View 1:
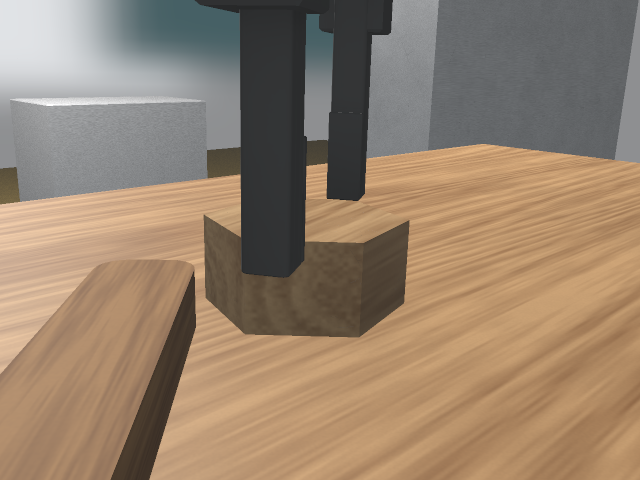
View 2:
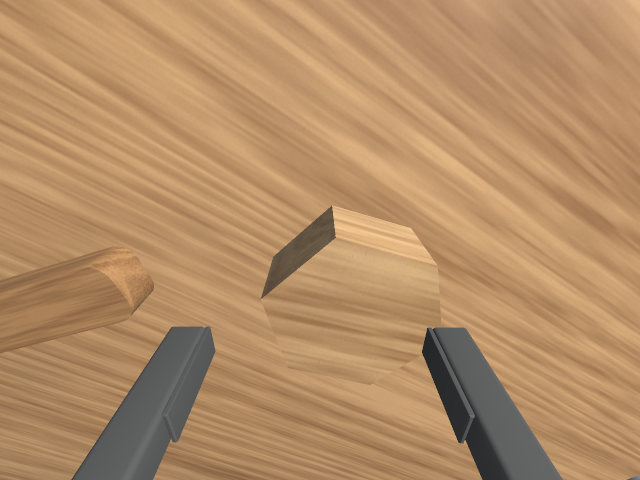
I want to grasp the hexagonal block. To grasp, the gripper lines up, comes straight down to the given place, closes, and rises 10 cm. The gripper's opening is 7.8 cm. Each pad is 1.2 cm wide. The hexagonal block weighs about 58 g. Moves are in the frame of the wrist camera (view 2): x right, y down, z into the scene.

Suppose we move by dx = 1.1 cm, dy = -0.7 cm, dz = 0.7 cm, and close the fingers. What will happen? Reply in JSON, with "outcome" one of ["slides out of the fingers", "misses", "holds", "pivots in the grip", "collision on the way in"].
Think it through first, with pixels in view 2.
Open fingertips: (248, 314) and (445, 315)
Their height above the table: 2.2 cm
Way in: clear.
The fingers overlap it by 0.8 cm from their tips.
Width at the pads: 6.4 cm
Once gripped, the pads press on it about 10° from head-on.
Weight: about 58 g
Center of mass: (351, 296), 0.4 cm horizontally from the middle of where it's gripped
The pads can hold that.
Answer: {"outcome": "holds"}

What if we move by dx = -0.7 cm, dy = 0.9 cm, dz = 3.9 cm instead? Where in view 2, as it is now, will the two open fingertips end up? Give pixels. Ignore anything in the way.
(228, 329) and (382, 330)
